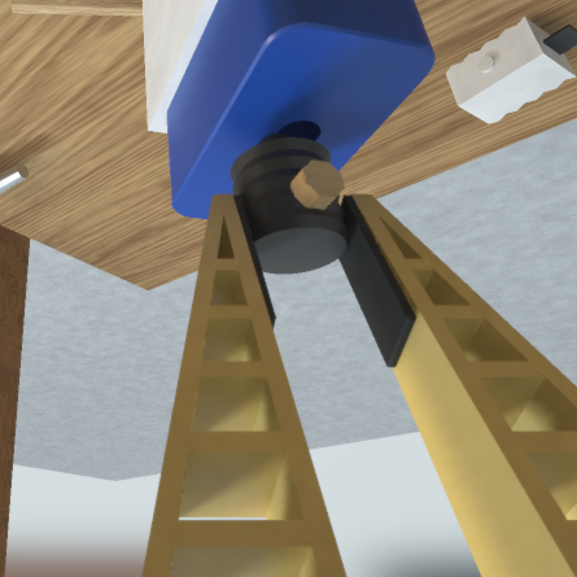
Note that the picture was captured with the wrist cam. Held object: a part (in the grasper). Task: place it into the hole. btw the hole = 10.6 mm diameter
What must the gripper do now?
Shift the part 6 mm right. Then slide it straight in.
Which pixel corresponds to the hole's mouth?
(298, 134)
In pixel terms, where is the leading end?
(275, 144)
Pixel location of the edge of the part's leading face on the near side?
(273, 133)
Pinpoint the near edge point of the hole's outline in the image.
(296, 121)
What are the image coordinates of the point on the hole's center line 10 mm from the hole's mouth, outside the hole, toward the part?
(304, 168)
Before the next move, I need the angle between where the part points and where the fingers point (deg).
21°
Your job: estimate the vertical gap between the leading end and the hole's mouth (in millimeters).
1 mm
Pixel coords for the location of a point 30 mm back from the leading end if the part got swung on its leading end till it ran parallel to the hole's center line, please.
(294, 251)
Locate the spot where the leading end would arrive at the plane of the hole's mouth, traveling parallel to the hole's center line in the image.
(275, 140)
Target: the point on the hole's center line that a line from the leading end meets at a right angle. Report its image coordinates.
(299, 138)
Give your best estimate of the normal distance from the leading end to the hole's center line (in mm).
6 mm
